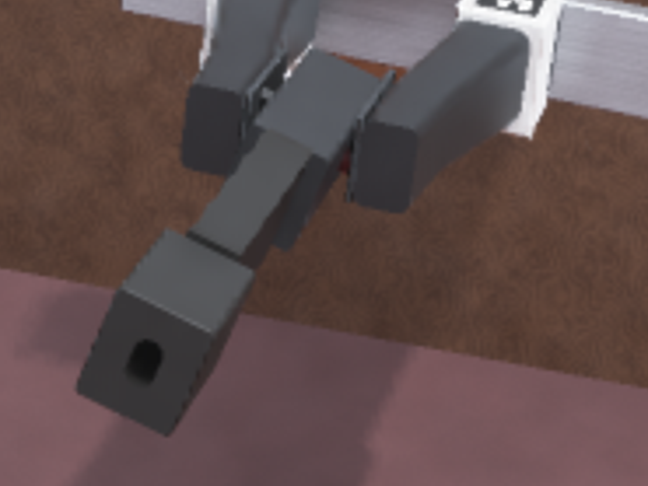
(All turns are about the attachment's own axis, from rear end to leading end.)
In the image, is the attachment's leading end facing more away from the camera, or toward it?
toward
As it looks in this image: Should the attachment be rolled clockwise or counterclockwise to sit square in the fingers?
counterclockwise
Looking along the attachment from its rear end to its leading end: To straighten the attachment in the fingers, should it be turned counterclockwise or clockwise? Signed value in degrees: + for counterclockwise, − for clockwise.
-15
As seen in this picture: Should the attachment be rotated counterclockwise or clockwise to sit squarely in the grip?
counterclockwise
